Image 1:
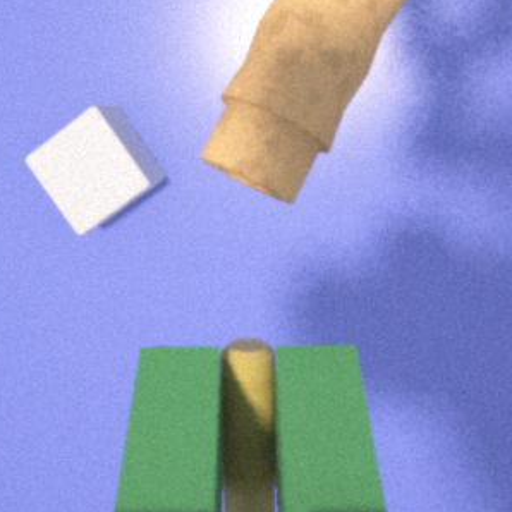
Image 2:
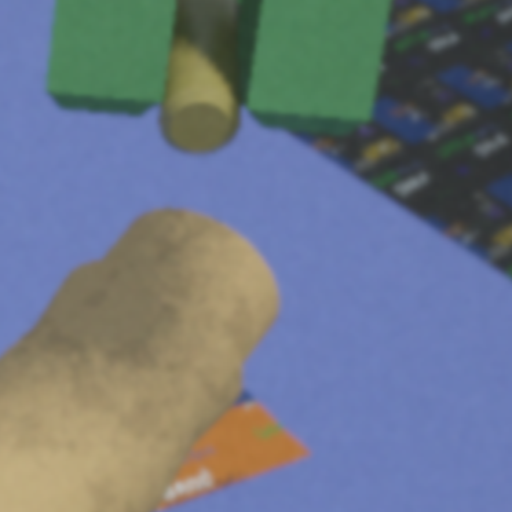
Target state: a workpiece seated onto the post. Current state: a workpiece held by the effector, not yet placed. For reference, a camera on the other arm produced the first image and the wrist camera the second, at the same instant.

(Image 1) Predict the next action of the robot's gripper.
Tilt the workpiece's back end 27.4 degrees to the left and 12.4 degrees toward the viewer, pivoting on its leading end. Then guide it straight on.
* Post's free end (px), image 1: (247, 344)
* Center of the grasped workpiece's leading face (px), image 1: (245, 181)
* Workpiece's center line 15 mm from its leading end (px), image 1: (294, 85)
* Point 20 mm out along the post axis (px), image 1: (246, 209)
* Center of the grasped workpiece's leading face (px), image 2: (201, 274)
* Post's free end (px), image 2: (199, 127)
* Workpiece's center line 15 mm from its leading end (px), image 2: (108, 389)
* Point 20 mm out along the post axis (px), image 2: (200, 248)
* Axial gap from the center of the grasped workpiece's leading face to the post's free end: 24 mm
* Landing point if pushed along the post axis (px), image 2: (199, 125)
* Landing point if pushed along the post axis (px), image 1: (247, 345)

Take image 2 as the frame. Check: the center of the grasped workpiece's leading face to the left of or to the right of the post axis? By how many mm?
0 mm
